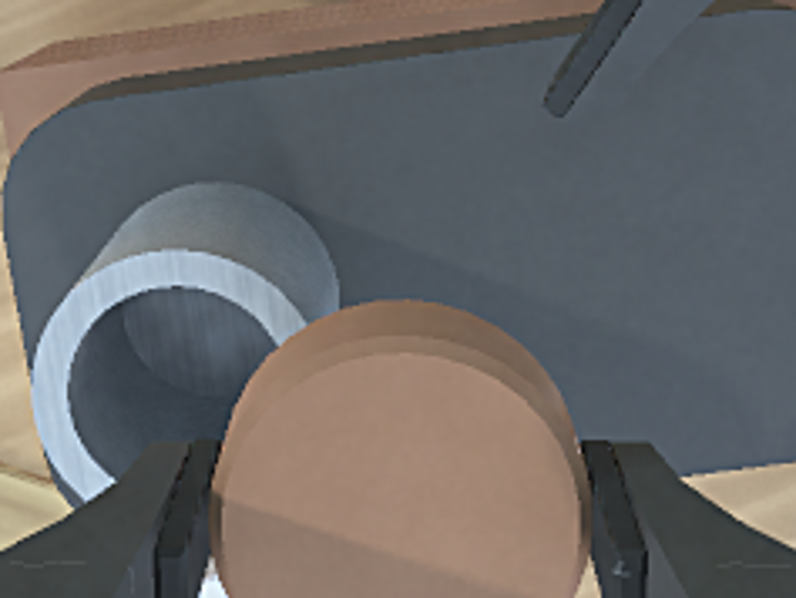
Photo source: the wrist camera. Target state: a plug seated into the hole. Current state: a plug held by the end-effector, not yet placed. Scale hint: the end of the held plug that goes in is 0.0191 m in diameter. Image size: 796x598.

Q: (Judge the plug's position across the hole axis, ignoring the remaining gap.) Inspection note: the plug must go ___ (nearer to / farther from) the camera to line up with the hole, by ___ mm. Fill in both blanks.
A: Farther from, 4.8 mm

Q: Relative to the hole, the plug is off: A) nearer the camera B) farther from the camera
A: A

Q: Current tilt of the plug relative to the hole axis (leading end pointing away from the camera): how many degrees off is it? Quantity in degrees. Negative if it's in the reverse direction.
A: 0

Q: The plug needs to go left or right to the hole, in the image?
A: Left

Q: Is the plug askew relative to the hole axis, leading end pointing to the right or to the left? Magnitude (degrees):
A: 0°
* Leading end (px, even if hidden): (401, 391)
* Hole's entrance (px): (178, 395)
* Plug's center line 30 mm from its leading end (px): (400, 500)
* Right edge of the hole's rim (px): (288, 417)
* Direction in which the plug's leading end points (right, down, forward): [-0.01, -0.22, 0.97]
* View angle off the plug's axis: 15°
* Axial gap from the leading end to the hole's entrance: 1.3 mm
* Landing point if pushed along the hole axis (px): (401, 387)
